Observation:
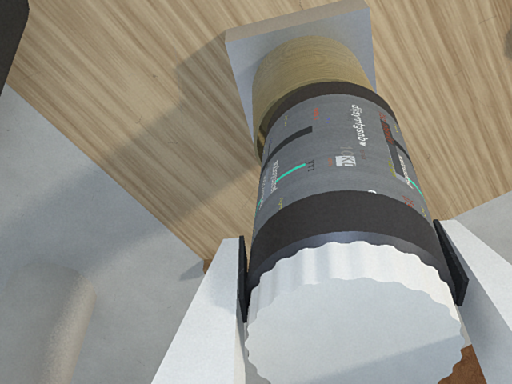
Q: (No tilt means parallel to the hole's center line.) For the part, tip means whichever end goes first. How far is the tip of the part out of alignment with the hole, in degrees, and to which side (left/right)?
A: 5 degrees, right
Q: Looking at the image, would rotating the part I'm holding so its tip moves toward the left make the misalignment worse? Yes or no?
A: No
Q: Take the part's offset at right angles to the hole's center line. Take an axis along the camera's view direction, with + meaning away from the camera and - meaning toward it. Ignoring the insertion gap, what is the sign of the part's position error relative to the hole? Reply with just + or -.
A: -
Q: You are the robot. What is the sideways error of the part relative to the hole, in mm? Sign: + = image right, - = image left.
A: +4.5 mm
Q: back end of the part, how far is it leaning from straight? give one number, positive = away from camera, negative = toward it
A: -2°
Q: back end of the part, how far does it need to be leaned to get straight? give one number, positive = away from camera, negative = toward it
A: +2°
